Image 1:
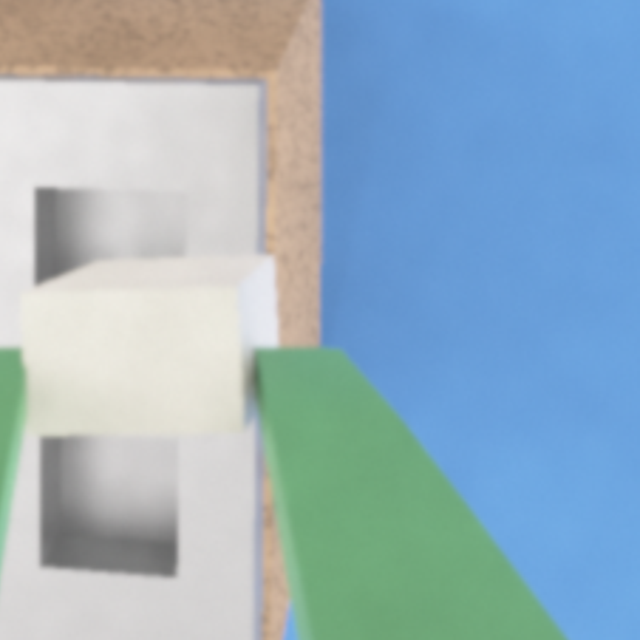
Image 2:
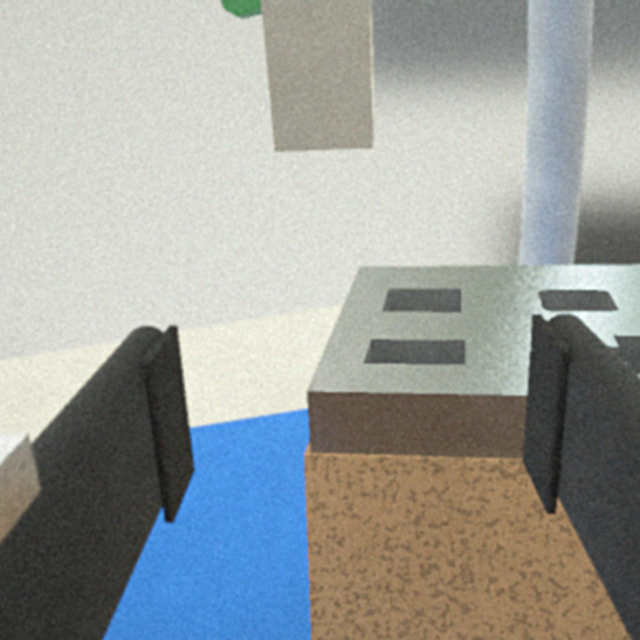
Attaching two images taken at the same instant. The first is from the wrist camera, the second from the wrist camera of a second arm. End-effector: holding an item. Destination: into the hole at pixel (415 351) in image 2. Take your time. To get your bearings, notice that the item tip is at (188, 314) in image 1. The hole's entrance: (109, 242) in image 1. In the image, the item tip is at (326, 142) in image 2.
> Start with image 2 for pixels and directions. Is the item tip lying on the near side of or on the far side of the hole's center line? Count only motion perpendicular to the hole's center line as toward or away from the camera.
far side
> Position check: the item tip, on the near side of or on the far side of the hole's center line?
far side
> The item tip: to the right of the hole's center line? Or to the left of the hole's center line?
left
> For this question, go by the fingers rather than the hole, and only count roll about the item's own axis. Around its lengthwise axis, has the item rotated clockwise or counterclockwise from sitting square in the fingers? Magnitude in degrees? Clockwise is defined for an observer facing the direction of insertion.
counterclockwise, 3°
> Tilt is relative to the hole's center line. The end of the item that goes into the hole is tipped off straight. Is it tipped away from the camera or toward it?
away
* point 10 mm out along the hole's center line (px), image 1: (93, 256)
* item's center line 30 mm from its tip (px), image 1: (134, 359)
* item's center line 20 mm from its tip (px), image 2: (319, 25)
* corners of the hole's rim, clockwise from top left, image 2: (370, 339), (465, 340), (465, 365), (363, 363)
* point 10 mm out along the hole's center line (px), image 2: (415, 306)
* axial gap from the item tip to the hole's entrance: 42 mm
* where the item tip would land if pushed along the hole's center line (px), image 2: (336, 351)
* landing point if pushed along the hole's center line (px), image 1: (236, 243)
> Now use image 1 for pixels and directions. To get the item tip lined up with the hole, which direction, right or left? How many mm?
left, 17 mm
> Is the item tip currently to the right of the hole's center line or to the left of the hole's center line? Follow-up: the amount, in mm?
right, 17 mm
